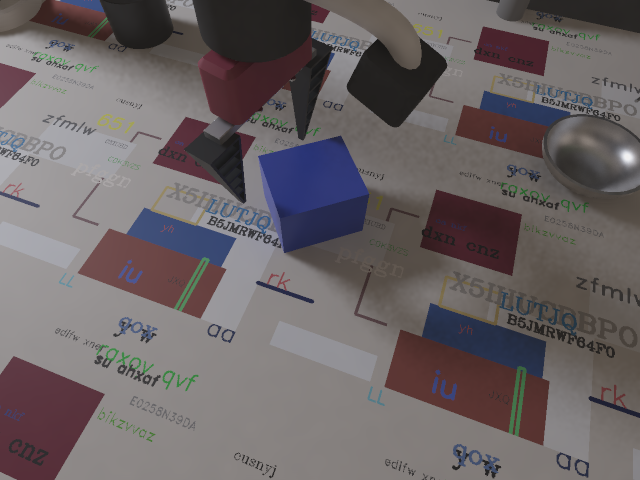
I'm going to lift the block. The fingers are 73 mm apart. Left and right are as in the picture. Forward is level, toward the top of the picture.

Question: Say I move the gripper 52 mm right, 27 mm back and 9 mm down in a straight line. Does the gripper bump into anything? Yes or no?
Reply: Yes
